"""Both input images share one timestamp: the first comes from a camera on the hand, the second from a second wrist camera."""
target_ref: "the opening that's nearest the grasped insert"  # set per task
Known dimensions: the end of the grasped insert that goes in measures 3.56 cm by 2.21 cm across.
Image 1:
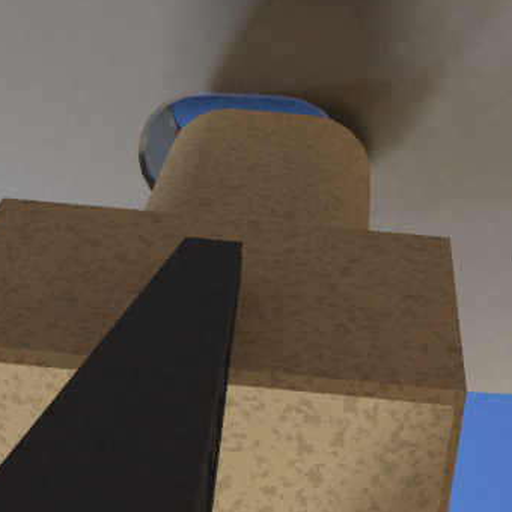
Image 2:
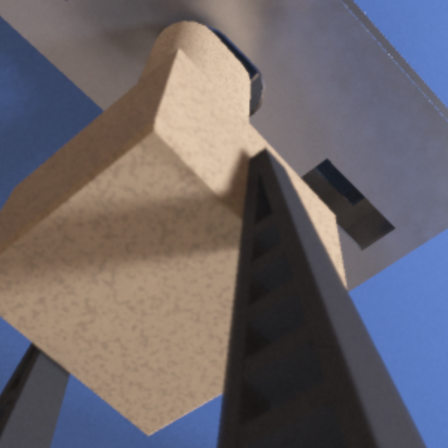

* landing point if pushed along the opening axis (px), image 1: (272, 160)

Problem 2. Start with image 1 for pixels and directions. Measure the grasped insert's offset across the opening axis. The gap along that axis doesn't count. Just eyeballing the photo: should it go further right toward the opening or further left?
It should go further left.
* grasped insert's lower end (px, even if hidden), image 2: (202, 69)
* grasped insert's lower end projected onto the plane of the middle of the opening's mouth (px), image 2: (203, 64)
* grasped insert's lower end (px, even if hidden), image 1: (270, 169)

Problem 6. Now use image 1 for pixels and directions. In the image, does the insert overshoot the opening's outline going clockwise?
Yes.
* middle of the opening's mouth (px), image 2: (214, 75)
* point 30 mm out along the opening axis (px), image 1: (222, 225)
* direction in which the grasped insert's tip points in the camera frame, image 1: [0.08, -0.46, 0.88]
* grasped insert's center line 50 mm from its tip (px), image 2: (186, 139)
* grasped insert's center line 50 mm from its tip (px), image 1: (241, 296)
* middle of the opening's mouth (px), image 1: (242, 158)

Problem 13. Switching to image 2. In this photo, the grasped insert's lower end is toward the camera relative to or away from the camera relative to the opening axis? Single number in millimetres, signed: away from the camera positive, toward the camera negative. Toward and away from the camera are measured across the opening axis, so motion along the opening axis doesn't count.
-3.3

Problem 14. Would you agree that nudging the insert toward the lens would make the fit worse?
Yes
